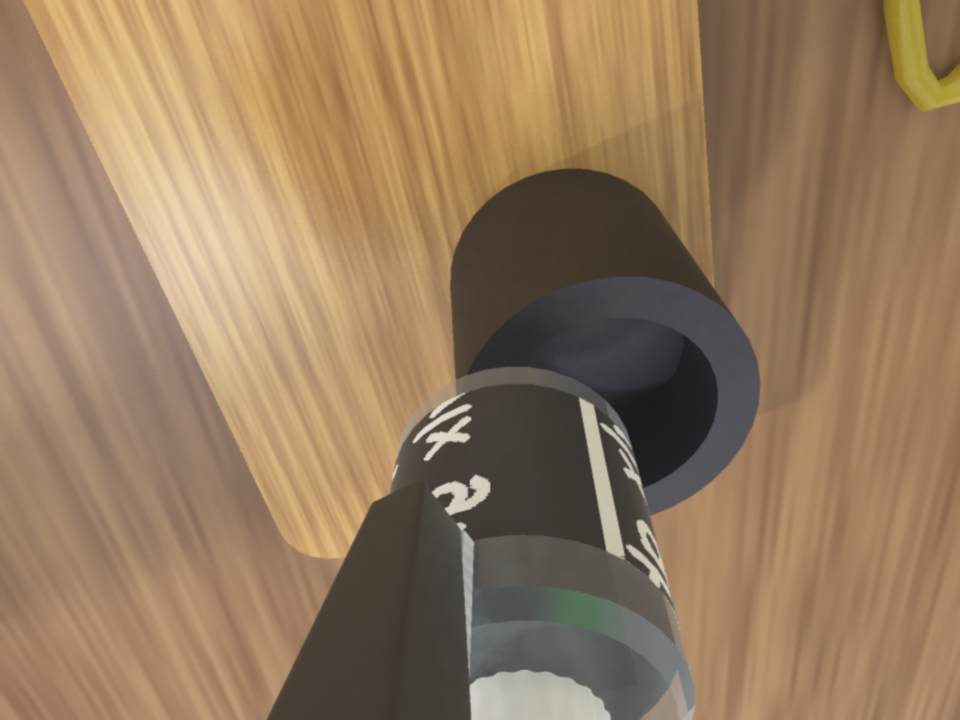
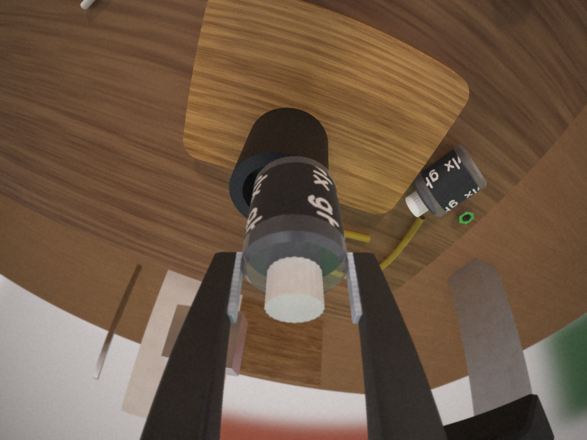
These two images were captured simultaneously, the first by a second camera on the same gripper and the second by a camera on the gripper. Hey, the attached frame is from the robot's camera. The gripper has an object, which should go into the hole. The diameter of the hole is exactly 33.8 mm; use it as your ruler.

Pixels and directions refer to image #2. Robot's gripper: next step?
Tilt the object's rear end 4° left and 3° to the far side, pivoting on its leading end. Shift the object 6.6 mm left and 14.4 mm to the far side. Then guide it straight in.
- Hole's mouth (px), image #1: (609, 413)
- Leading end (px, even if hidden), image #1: (514, 460)
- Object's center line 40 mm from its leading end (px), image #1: (523, 708)
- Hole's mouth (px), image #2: (278, 195)
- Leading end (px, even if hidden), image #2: (294, 188)
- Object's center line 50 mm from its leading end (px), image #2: (294, 296)
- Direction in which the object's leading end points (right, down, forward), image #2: [0.01, -0.68, 0.74]
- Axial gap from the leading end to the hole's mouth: 11.2 mm
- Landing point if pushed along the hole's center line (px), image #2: (296, 172)
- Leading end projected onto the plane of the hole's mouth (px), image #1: (507, 414)
